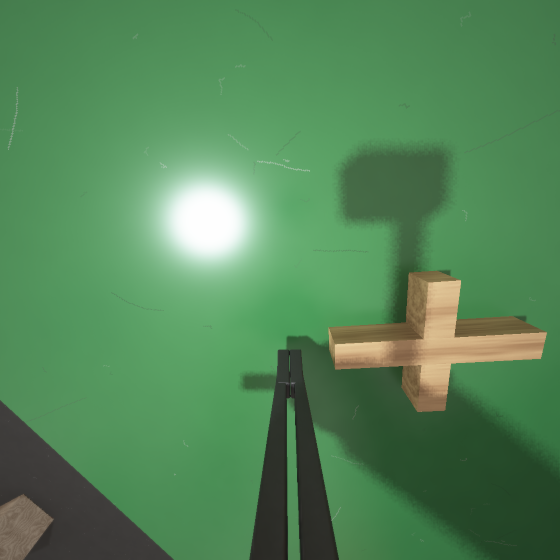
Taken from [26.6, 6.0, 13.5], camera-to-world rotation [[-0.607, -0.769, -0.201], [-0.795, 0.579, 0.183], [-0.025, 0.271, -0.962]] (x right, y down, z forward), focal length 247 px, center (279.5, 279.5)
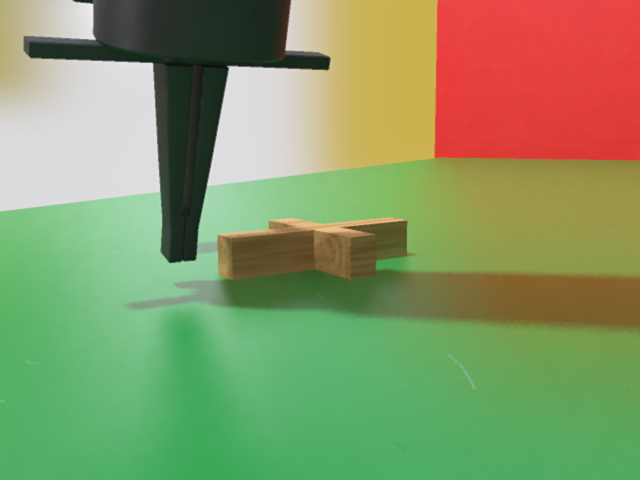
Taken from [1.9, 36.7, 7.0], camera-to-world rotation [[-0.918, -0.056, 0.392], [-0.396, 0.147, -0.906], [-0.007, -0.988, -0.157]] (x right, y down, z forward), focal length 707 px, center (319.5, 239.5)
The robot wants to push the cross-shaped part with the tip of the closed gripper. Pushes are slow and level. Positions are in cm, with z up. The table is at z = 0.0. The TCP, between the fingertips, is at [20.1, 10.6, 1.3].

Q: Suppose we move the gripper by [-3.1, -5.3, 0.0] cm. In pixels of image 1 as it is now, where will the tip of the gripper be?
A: [400, 346]

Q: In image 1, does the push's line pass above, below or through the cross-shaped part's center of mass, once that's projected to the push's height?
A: Through it

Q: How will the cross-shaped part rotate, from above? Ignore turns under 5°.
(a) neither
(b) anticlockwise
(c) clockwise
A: a
